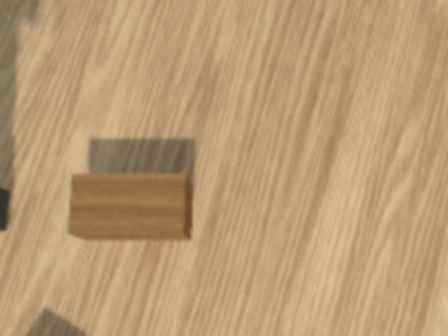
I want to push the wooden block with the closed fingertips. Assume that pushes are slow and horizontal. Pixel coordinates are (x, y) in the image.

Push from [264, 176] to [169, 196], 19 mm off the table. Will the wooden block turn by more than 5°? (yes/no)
no
